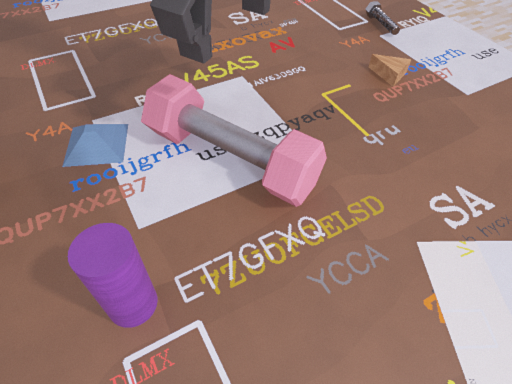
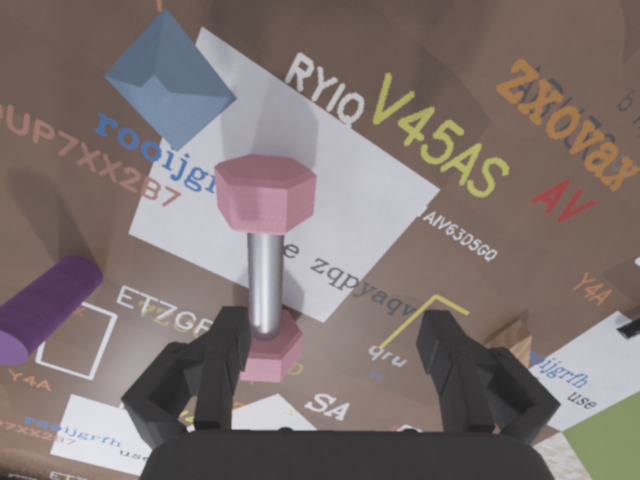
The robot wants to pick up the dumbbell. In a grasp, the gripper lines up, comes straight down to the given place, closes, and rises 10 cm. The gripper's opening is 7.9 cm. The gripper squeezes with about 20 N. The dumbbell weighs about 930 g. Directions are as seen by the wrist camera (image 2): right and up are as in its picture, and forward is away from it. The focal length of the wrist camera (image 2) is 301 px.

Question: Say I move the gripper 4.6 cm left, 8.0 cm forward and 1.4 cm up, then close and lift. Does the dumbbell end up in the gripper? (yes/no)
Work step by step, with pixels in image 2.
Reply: Open fingertips: (213, 274) and (321, 277)
Their height above the table: 1.9 cm
Way in: clear.
The fingers overlap it by 1.9 cm from their tips.
Width at the pads: 2.5 cm
Once gripped, the pads press on it head-on.
Weight: about 930 g
Center of mass: (265, 279), 0.2 cm horizontally from the middle of where it's gripped
The pads can hold that.
Answer: yes
